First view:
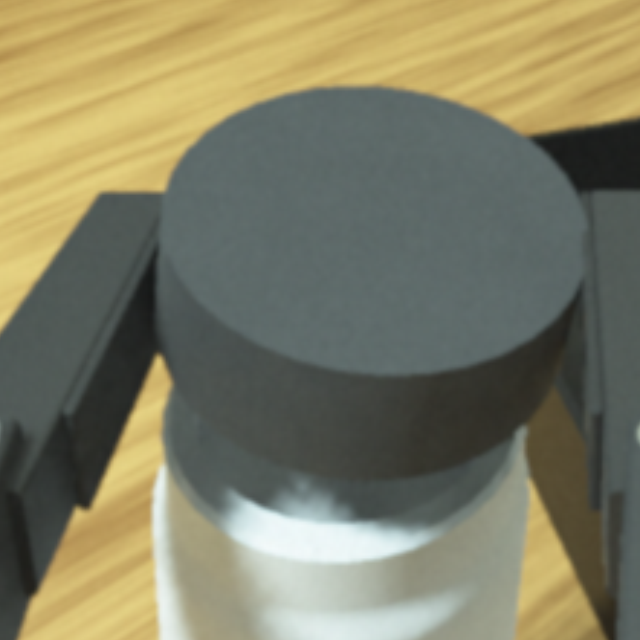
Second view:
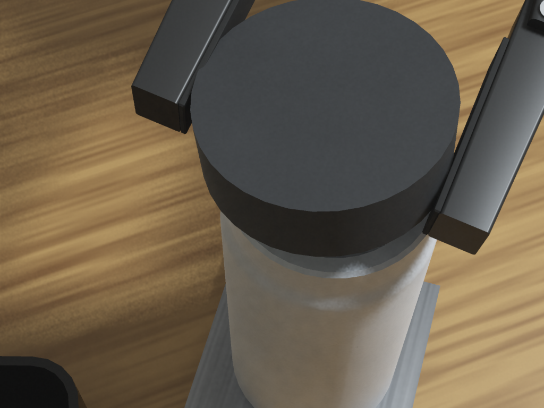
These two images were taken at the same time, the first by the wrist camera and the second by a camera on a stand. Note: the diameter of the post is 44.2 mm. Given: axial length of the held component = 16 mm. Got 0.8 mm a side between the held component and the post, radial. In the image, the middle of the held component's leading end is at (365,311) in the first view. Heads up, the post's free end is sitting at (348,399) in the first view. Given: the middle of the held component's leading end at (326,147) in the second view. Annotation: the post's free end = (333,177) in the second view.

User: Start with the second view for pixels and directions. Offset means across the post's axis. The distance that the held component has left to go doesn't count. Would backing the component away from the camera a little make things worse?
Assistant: No
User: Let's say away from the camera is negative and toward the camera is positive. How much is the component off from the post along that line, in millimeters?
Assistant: +1.0 mm
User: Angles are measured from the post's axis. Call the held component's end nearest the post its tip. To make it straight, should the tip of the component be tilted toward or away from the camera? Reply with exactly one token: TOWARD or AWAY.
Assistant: AWAY
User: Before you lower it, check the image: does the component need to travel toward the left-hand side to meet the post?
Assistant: No
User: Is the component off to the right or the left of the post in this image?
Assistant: The left
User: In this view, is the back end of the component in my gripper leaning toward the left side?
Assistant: Yes
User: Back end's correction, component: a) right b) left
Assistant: a
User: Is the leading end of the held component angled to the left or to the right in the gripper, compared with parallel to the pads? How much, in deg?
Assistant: Right, 10°
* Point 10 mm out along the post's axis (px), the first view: (349,337)
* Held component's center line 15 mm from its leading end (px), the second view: (324,99)
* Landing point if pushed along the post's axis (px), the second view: (323,180)
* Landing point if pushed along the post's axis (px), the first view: (363,391)
